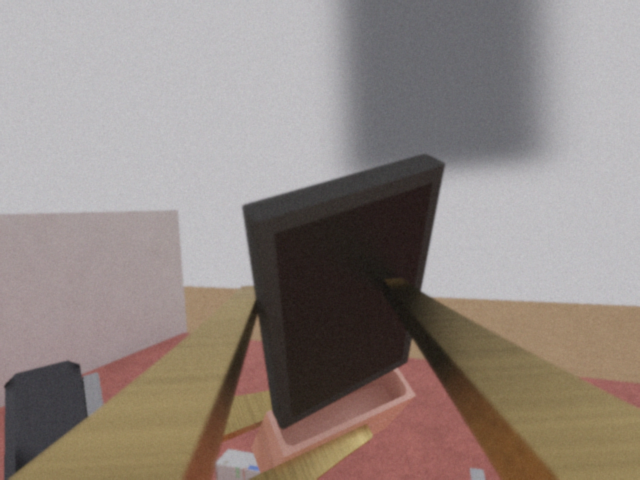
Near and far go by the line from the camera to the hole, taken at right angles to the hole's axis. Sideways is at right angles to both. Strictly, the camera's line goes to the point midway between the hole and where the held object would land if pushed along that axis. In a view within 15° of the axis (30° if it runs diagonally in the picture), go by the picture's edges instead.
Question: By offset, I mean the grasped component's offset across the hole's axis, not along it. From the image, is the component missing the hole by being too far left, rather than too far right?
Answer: Yes

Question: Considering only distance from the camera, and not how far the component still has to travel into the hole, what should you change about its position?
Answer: Move it farther from the camera

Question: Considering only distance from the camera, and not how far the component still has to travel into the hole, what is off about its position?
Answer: It is too close to the camera

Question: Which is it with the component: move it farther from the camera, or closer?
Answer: Move it farther from the camera, 4.9 mm.

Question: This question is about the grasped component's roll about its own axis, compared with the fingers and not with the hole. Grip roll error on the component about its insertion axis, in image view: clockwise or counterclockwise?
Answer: counterclockwise

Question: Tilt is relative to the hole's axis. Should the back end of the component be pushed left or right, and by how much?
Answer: Right, 17°

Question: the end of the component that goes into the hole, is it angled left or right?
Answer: right
